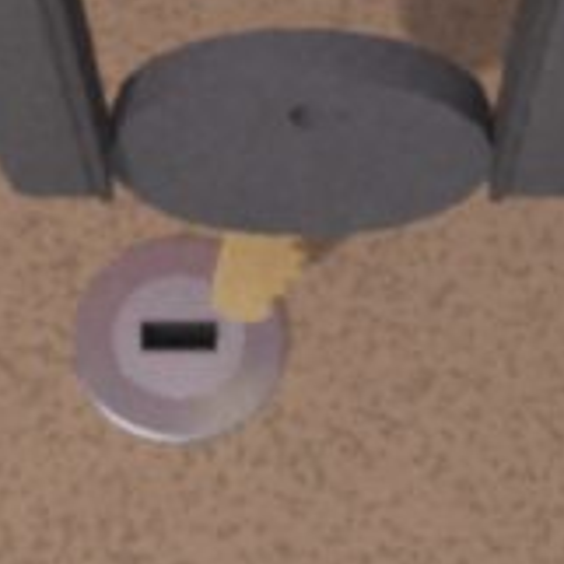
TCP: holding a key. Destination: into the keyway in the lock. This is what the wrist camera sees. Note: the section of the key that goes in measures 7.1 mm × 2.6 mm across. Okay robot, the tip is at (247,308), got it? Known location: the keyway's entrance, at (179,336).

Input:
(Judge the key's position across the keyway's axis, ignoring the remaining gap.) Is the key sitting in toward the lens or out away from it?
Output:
in
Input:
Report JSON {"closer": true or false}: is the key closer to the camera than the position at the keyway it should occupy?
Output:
{"closer": true}
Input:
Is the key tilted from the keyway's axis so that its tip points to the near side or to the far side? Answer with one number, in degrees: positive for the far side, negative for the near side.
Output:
2
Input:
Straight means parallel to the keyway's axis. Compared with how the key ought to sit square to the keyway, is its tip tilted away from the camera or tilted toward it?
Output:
Away from the camera
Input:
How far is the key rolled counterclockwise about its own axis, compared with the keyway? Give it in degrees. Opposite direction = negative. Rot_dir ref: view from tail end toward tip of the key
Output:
0
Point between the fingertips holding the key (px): (301,171)
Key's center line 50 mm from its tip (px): (329,59)
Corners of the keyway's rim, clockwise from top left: (140,320), (218,321), (217,352), (139,351)
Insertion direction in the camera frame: [-0.04, 0.27, 0.96]
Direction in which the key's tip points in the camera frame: [-0.14, 0.24, 0.96]
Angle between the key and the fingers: 8°
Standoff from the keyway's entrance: 9.6 mm
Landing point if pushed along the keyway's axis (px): (246,342)
